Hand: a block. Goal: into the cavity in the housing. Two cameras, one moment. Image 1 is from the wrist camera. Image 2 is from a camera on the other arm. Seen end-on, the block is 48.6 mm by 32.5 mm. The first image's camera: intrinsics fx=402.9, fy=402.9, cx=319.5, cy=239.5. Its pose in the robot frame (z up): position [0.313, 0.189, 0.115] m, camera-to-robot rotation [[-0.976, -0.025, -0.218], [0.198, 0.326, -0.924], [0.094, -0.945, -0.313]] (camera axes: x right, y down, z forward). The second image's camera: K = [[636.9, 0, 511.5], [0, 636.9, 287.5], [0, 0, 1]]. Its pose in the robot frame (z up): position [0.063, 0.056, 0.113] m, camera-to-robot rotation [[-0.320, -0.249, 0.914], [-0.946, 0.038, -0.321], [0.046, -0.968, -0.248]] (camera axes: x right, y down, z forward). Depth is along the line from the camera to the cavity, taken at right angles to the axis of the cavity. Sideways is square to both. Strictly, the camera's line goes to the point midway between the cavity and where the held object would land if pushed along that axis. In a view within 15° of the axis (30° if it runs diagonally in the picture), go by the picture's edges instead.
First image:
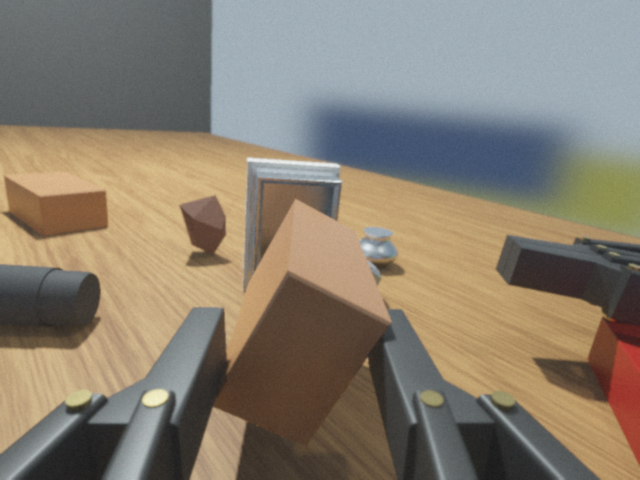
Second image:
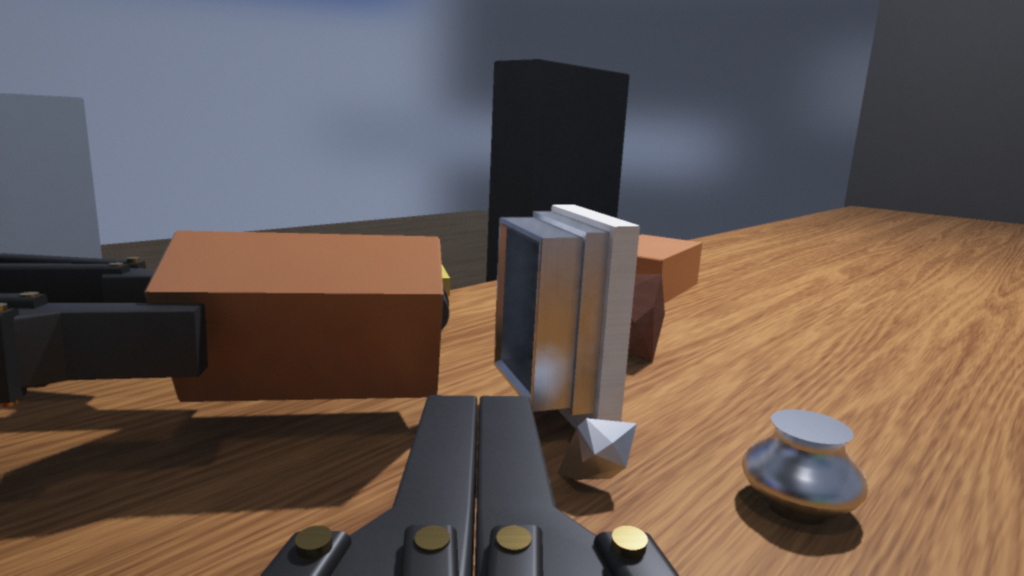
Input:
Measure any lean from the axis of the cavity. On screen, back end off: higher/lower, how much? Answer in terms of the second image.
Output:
Higher, 3.2°
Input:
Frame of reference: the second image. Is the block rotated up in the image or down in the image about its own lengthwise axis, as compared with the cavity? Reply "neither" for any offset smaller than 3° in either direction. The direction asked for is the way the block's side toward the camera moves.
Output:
Down
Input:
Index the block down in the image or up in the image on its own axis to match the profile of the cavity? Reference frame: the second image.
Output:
Up
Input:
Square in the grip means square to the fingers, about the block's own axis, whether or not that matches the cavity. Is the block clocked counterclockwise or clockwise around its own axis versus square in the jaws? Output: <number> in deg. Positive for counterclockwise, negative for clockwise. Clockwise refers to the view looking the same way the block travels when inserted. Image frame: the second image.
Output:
-27.9
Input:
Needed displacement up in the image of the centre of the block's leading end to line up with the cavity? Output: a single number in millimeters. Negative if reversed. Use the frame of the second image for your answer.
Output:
1.7
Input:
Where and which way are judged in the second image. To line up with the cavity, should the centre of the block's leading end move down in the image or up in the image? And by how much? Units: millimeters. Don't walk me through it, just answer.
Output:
1.7 mm up
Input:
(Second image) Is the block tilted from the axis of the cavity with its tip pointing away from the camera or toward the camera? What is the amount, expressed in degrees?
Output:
9.0° toward
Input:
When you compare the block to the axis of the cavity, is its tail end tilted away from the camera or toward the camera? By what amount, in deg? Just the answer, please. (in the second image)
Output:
9.0° away
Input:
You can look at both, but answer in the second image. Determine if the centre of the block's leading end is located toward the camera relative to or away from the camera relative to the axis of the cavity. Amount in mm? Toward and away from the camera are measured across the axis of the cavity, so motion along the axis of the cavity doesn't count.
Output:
2.4 mm away
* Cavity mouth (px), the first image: (296, 234)
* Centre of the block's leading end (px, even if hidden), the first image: (301, 257)
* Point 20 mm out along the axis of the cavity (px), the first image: (302, 246)
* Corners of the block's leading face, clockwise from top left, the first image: (296, 201), (352, 231), (305, 308), (251, 281)
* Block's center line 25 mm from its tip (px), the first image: (300, 277)
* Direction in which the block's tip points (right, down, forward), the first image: [-0.03, -0.31, 0.95]
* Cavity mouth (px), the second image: (514, 309)
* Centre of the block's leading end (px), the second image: (438, 317)
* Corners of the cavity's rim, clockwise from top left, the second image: (501, 228), (536, 246), (528, 397), (496, 359)
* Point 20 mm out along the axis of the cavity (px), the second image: (462, 311)
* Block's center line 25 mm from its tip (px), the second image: (367, 317)
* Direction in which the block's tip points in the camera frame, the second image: [0.99, 0.01, 0.17]
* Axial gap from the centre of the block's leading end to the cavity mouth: 28.2 mm
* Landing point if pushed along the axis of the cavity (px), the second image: (512, 313)
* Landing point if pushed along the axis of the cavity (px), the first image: (293, 238)
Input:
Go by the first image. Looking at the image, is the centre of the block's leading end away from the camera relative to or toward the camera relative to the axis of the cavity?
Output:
Away
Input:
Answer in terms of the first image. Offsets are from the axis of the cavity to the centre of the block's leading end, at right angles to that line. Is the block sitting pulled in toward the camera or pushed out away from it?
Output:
Pushed out away from the camera, 1.3 mm.
